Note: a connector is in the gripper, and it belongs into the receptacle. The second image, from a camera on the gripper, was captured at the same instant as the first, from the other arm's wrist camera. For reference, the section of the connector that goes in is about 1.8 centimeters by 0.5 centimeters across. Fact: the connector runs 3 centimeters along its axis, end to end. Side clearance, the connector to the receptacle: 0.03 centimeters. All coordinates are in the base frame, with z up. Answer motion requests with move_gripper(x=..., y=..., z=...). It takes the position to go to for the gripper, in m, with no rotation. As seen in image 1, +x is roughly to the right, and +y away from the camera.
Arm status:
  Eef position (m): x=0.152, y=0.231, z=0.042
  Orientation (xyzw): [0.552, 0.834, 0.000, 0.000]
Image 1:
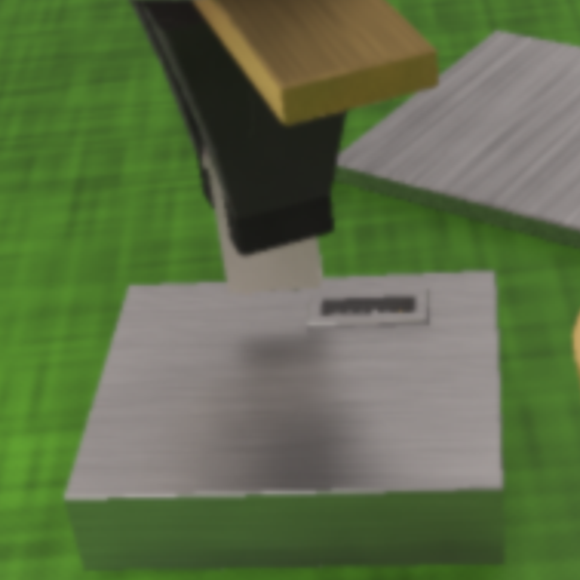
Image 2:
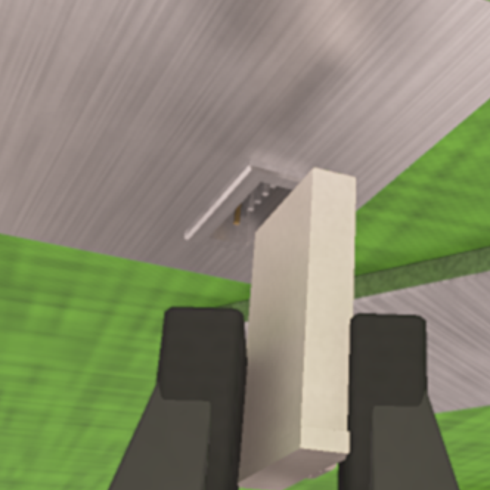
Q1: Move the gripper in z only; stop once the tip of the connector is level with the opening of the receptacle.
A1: move_gripper(x=0.152, y=0.231, z=0.036)
